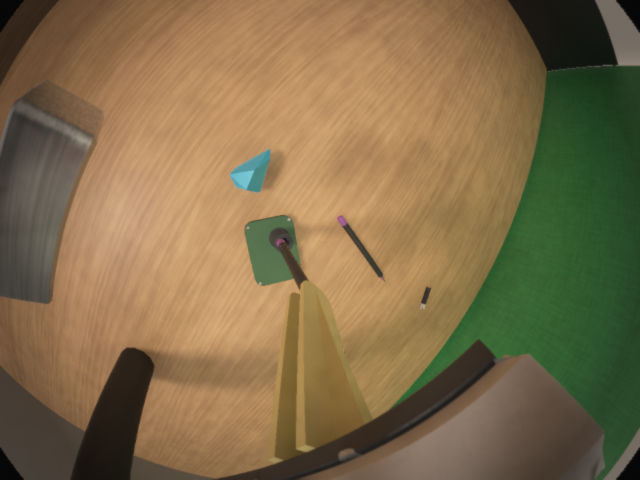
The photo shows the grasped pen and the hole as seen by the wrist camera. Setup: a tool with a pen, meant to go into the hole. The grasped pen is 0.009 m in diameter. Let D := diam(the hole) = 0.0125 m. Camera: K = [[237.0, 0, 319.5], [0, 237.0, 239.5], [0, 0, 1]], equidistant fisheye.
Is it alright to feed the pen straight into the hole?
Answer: No. Swing the pen's rear end 3 deg toward the top of the picture, pivoting on its leading end. Shift the pen 4.6 mm to the right and 3.2 mm toward the bottom of the picture. Then slide it straight in.

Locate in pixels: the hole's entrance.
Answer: (283, 243)

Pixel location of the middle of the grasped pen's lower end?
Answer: (280, 242)

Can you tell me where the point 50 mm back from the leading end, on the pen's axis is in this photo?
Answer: (289, 258)

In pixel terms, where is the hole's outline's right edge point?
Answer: (289, 243)

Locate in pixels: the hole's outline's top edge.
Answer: (283, 238)

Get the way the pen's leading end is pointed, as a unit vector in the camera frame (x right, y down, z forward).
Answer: [-0.31, -0.28, 0.91]

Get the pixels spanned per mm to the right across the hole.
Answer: 0.9

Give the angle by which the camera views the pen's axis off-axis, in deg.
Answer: 19 deg

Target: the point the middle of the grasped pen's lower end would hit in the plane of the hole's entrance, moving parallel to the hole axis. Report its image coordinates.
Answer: (279, 241)

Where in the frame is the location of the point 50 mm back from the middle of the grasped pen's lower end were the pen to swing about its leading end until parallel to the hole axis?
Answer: (290, 255)
